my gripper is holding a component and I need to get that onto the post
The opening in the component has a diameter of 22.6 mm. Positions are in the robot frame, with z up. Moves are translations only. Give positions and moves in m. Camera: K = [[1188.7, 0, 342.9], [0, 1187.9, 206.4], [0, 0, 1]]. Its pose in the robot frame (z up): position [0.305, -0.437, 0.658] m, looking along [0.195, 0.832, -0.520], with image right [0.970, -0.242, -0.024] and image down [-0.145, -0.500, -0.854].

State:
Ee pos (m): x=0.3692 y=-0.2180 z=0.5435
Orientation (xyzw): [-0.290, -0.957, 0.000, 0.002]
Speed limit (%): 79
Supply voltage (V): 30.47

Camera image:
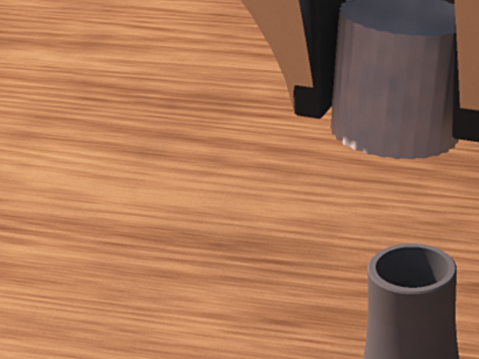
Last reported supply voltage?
30.47 V
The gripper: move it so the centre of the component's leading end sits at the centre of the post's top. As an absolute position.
x=0.3758 y=-0.2100 z=0.5017
